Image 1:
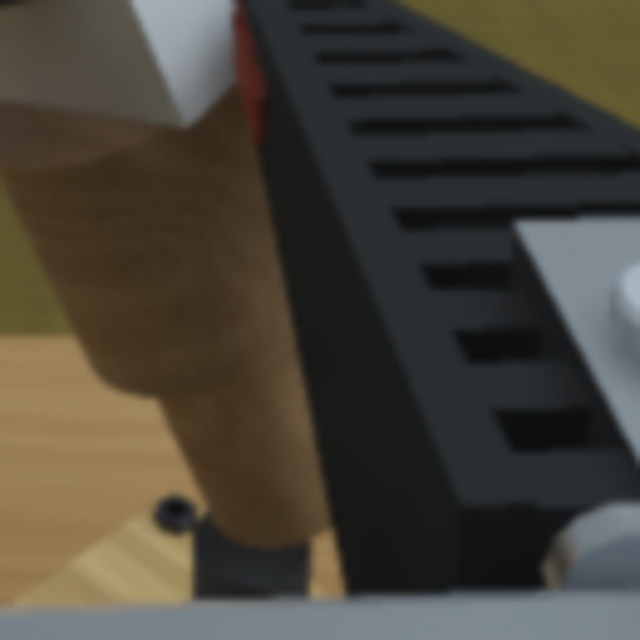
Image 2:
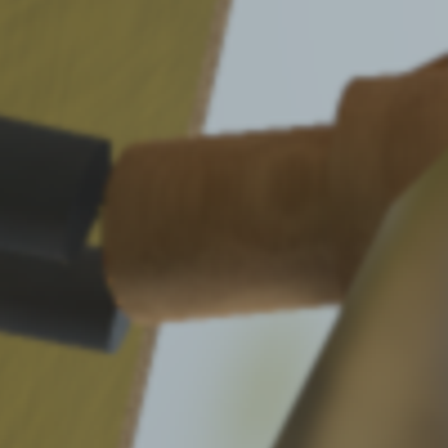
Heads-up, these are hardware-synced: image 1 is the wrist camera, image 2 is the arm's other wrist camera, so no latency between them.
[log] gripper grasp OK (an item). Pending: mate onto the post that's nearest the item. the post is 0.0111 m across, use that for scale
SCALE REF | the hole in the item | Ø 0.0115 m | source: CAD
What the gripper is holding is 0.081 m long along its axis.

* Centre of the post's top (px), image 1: (251, 540)
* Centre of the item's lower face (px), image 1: (291, 476)
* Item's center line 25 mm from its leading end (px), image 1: (194, 261)
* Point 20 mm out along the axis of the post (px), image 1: (252, 348)
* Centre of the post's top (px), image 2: (89, 199)
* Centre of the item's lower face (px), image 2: (140, 232)
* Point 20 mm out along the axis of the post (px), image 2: (315, 247)
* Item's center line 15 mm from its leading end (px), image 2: (302, 216)
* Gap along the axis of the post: 4.1 mm
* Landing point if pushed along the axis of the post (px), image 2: (95, 222)
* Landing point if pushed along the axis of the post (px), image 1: (291, 513)

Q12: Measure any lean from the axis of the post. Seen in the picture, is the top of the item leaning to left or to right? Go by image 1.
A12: left

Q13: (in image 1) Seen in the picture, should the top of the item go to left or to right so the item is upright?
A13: right

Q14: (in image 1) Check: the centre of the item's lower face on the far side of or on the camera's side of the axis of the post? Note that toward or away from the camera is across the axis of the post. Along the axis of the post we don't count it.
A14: Far side

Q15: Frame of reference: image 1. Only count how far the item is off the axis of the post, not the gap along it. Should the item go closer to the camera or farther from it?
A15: Closer

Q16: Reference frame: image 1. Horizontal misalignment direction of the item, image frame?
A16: right

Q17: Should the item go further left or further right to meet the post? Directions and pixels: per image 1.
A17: left

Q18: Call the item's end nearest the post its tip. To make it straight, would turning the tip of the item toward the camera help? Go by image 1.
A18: Yes
